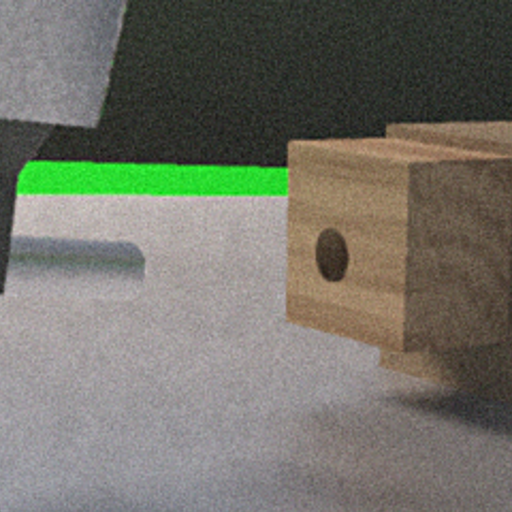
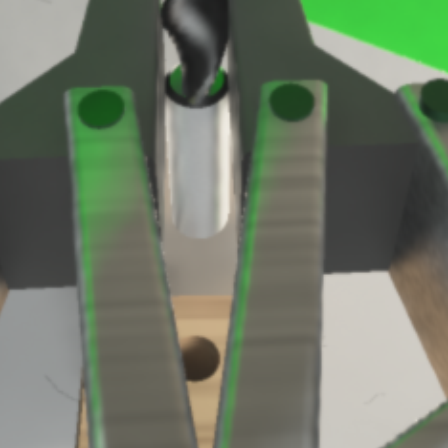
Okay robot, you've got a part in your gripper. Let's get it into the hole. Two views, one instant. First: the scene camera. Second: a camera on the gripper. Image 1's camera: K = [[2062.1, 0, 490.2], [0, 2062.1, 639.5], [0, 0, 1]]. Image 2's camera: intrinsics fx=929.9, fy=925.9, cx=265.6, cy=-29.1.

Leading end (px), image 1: x=132, y=270
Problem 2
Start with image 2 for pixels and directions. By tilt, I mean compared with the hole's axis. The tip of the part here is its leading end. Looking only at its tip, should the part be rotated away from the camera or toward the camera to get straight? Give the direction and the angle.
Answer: Toward the camera, 6°
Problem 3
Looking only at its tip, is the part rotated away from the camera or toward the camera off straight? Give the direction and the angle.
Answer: Away from the camera, 6°
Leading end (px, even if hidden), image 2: x=200, y=216
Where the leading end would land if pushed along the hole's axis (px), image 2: x=188, y=359
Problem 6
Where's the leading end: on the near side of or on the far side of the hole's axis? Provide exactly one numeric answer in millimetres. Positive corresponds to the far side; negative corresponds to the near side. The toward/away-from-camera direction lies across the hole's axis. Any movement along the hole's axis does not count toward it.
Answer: -0.3
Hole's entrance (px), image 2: x=195, y=358
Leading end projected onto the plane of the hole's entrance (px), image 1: x=336, y=255
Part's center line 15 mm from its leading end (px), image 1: x=50, y=267
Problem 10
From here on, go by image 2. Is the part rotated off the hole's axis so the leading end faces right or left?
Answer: Right
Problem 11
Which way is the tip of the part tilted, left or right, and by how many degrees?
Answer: Right, 3 degrees
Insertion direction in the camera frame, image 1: [0.75, -0.18, 0.64]
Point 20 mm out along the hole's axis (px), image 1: x=232, y=262
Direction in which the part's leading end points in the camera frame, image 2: [-0.03, 0.75, 0.67]
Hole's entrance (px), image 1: x=331, y=255
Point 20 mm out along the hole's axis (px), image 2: x=201, y=291
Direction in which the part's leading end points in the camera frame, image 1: [0.69, -0.09, 0.71]
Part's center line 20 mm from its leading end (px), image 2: x=198, y=137
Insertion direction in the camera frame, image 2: [-0.10, 0.81, 0.58]
